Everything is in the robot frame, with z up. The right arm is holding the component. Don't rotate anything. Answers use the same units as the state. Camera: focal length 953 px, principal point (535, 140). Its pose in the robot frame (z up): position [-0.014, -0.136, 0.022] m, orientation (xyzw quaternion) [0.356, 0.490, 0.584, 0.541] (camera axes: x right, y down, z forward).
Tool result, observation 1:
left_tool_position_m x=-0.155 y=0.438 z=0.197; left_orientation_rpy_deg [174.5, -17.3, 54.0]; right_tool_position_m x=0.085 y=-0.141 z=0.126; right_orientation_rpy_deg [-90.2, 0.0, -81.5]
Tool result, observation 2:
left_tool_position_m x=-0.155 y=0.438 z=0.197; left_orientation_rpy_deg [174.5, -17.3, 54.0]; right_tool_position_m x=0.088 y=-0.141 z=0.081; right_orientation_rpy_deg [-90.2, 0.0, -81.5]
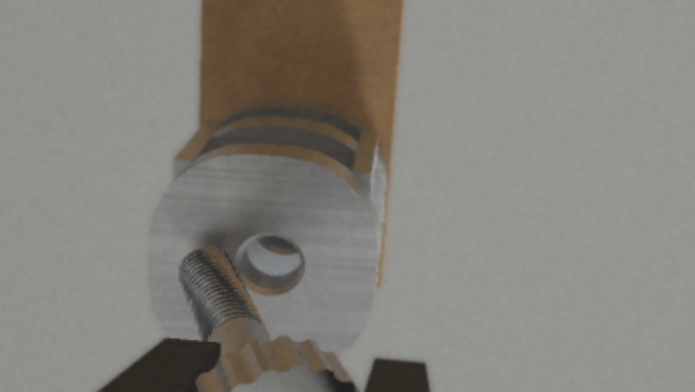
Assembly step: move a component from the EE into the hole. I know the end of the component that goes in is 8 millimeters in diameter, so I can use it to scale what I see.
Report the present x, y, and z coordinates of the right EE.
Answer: x=0.088 y=-0.141 z=0.081
